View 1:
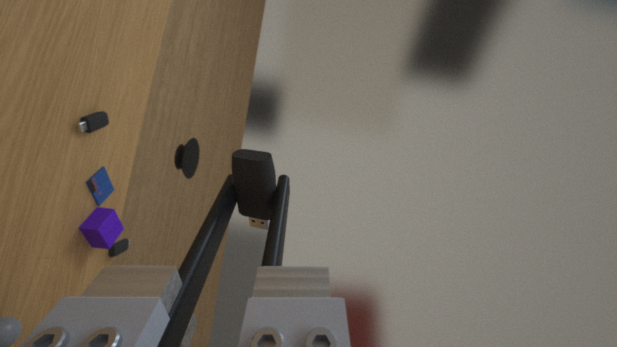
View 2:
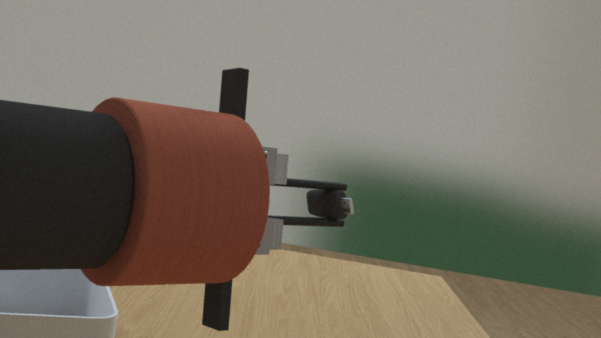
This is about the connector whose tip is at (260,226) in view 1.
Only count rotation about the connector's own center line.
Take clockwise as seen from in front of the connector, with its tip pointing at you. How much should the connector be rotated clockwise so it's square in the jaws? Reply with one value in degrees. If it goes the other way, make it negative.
+15.5
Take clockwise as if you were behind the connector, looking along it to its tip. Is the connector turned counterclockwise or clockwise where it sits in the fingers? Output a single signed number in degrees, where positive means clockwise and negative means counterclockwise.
+15.5
